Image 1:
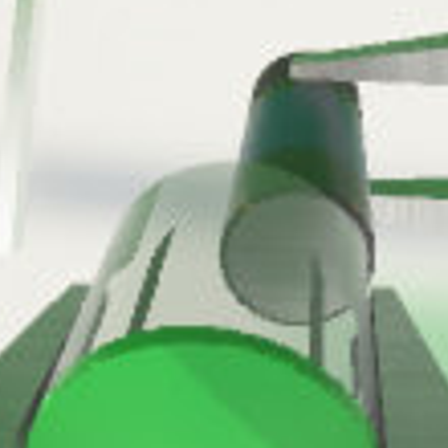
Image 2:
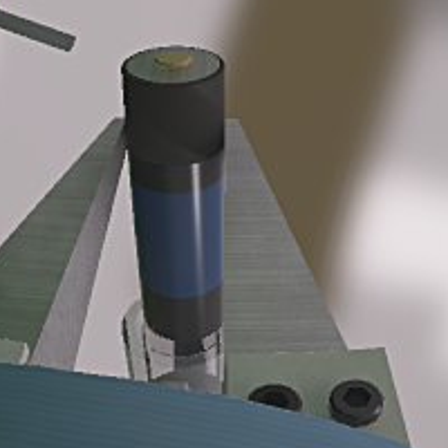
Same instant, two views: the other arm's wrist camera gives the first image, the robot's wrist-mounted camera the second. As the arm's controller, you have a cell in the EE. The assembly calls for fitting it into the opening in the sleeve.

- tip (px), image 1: (297,259)
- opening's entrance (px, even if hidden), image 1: (236,283)
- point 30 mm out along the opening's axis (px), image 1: (251,193)
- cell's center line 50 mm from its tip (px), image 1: (303,137)
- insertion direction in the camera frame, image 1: [0.00, 0.25, -0.97]
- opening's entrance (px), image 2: (180,323)
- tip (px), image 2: (184,313)
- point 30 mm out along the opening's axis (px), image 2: (175,242)
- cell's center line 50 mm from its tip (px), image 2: (176,149)
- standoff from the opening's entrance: 11.8 mm
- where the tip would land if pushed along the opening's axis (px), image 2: (186,343)
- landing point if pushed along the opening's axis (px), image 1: (294,299)
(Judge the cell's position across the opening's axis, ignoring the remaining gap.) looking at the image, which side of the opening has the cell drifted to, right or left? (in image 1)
right
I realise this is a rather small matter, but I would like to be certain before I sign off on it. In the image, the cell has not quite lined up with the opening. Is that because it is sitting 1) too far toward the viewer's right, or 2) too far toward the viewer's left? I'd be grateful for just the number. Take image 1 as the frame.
1
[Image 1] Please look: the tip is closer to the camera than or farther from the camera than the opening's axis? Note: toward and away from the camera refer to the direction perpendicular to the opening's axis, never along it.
farther
